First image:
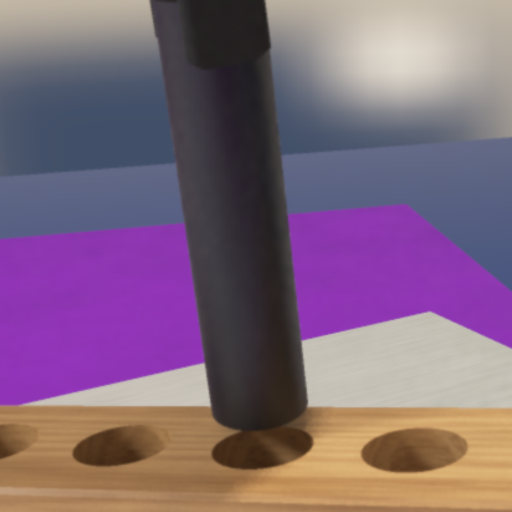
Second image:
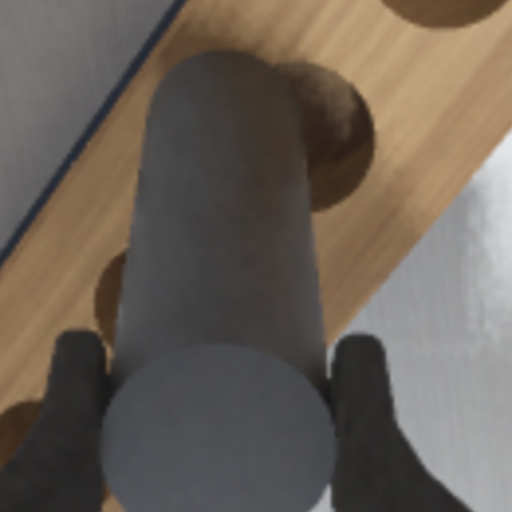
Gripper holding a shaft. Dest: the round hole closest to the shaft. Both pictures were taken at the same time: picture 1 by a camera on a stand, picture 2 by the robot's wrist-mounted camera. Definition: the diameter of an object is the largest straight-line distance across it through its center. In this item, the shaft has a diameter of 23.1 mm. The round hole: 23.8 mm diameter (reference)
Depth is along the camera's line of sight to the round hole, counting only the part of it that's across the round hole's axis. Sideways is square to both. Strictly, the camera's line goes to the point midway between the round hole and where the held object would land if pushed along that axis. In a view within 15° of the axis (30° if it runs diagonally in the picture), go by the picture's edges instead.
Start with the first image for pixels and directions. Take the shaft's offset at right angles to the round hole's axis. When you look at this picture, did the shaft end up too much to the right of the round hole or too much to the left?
right

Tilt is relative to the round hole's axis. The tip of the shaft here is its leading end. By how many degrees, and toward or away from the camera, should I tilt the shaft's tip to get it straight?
8 degrees, toward the camera.

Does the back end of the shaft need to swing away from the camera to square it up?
Yes

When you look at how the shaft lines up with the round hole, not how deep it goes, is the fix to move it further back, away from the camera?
No

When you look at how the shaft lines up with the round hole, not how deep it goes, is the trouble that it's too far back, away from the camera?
Yes
